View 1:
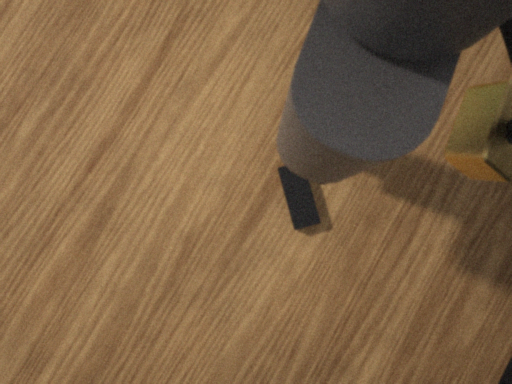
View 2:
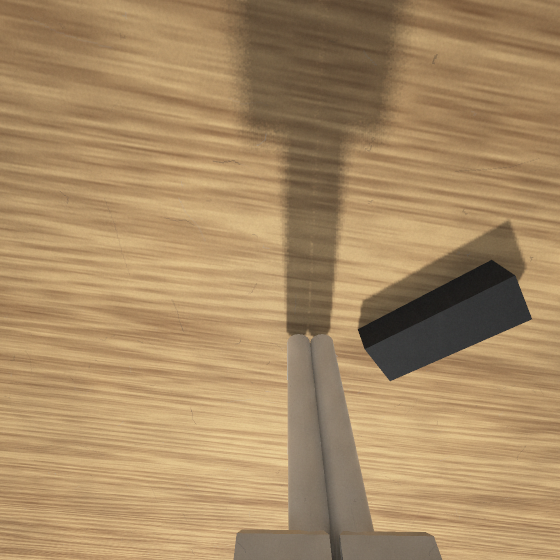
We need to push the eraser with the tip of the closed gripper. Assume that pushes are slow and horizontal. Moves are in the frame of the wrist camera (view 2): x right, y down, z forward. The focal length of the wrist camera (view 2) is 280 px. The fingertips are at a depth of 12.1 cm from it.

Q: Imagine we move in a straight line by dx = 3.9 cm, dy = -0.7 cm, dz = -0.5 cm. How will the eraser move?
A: It slides along with almost no turn.
